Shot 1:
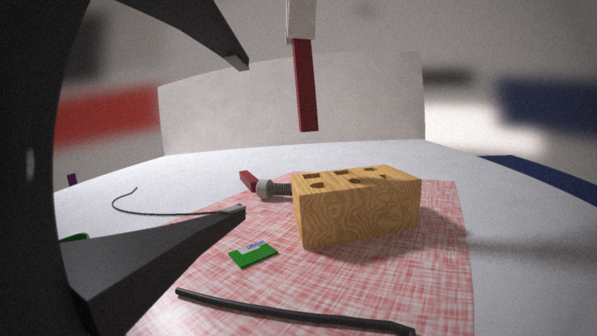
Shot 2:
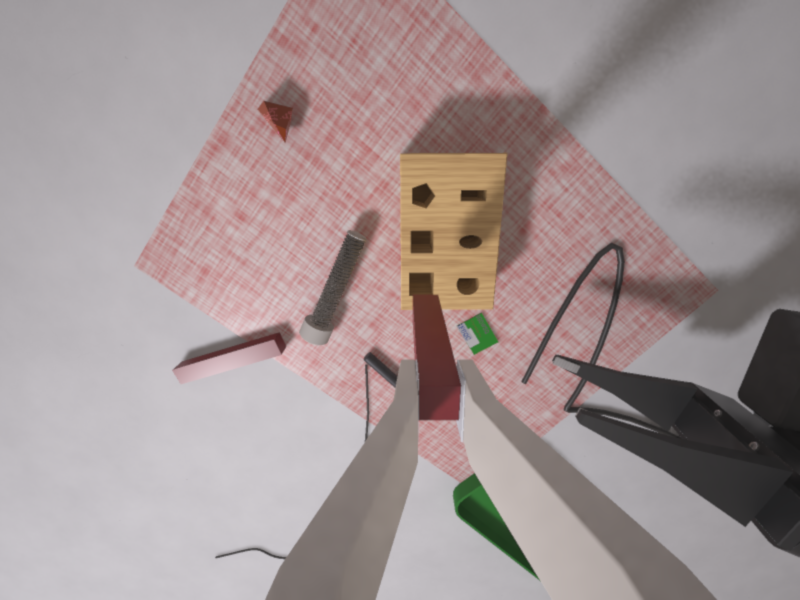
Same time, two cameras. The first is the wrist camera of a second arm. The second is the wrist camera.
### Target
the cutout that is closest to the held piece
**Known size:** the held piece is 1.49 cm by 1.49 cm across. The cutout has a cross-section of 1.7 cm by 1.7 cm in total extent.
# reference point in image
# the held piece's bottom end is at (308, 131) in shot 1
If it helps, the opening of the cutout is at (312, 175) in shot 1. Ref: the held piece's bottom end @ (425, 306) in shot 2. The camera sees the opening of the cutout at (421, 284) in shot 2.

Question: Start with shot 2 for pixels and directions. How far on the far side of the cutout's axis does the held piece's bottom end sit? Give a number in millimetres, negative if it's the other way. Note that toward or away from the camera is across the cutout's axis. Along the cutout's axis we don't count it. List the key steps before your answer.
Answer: Shot 2: leading end at (425, 306), cutout at (421, 284)
Shot 1: leading end at (308, 131), cutout at (312, 175)
Let g be the gap along the axis, d the offset away from shot 2's camera, and s the offset to the right in shot 2
s ≈ 0.4 mm
In shot 2 it looks 13.0 mm out along the axis: 0.31 g + 0.95 d = 13.0
In shot 1 it looks 39.8 mm out along the axis: 0.97 g - 0.08 d - 0.23 s = 39.8
Solving: g = 41.1 mm, d = 0.3 mm
=> 0.3
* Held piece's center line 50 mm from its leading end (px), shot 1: (304, 76)
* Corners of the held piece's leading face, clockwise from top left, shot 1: (299, 131), (315, 130), (318, 131), (301, 132)
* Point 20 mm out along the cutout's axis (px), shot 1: (310, 154)
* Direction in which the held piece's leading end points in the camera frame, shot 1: [0.08, 0.97, 0.22]
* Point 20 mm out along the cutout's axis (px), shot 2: (422, 294)
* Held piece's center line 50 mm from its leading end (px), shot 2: (430, 345)
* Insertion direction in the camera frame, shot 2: [0.00, -0.37, 0.93]
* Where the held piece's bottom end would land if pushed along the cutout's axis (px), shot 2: (421, 284)
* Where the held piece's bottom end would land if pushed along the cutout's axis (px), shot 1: (312, 176)
